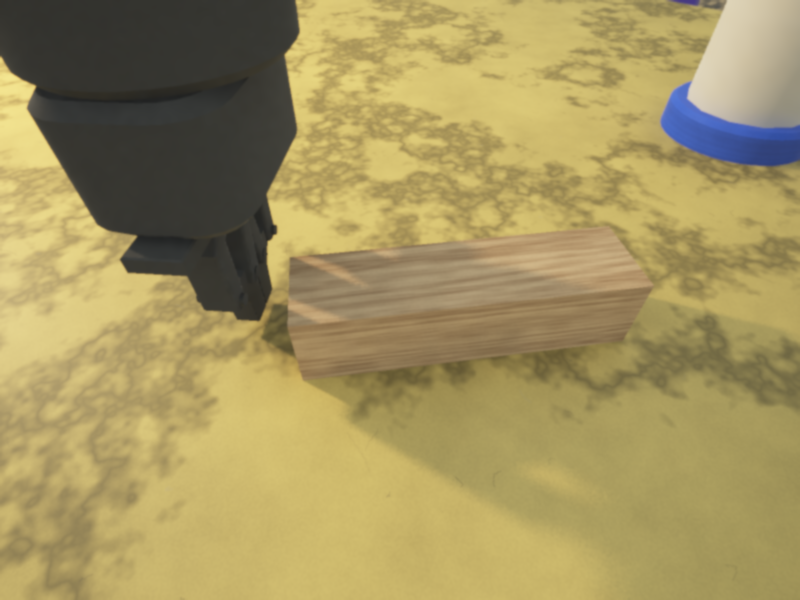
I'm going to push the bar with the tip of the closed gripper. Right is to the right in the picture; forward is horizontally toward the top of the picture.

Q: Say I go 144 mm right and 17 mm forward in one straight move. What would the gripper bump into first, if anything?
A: The bar
